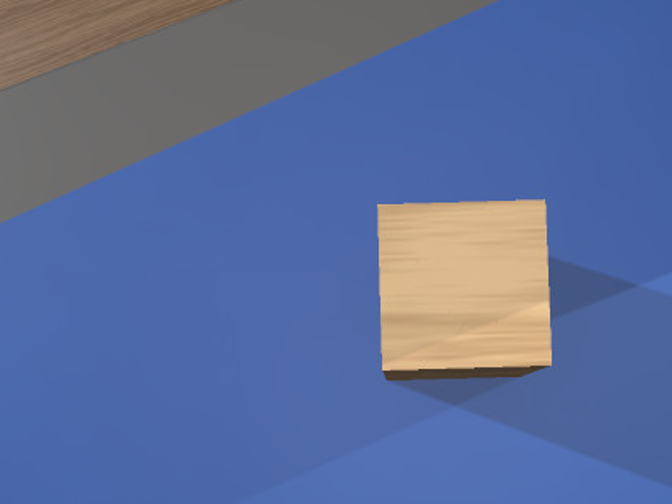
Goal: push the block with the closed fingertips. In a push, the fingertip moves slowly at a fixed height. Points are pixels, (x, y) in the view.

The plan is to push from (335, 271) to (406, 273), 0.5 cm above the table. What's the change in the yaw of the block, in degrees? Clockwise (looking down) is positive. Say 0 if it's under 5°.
27
